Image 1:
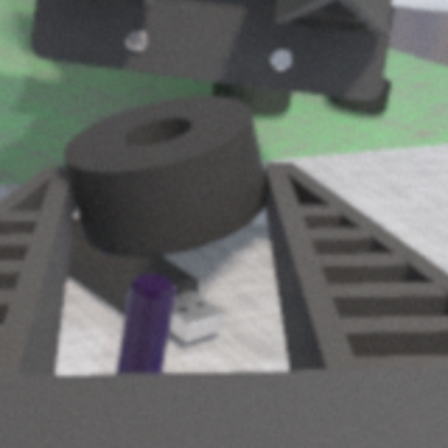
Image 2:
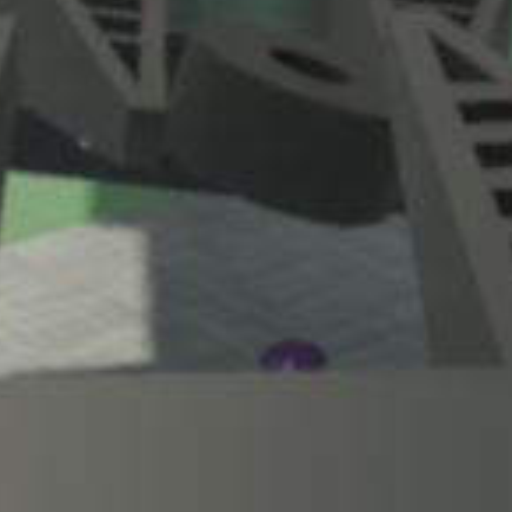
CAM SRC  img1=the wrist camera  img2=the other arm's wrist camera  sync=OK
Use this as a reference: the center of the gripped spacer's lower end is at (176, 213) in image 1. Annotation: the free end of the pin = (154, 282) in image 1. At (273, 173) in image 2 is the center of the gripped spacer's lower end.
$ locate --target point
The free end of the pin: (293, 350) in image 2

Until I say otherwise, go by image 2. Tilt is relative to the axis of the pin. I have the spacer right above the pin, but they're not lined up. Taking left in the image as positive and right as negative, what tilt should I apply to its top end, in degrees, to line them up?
21°
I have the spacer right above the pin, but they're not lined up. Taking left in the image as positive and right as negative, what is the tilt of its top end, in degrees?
-21°
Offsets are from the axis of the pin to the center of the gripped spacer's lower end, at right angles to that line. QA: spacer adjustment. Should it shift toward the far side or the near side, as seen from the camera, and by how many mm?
Near side, 8.8 mm
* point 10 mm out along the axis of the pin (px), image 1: (165, 215)
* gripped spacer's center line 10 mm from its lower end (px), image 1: (159, 140)
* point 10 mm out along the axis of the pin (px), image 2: (288, 247)
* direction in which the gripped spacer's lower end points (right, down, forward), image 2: [-0.32, 0.94, 0.09]
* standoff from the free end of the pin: 14.3 mm
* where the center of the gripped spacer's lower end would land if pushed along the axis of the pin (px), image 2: (278, 313)
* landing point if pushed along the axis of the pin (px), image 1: (159, 314)
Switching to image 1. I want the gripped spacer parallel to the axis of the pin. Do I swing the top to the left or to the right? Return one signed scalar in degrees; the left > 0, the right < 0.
-21
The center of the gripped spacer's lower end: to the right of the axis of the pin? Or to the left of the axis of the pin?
right
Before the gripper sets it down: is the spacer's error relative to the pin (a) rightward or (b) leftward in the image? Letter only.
a
